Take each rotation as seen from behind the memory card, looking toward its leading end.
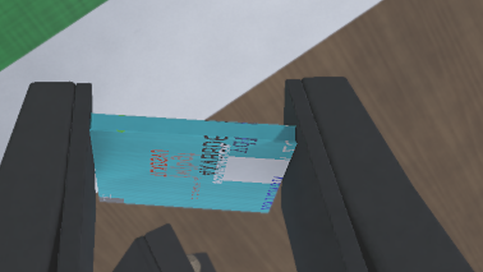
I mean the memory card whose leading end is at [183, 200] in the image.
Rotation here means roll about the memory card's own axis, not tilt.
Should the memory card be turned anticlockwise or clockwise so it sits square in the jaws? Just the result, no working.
Anticlockwise

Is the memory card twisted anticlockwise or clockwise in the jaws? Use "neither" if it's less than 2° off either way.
Clockwise
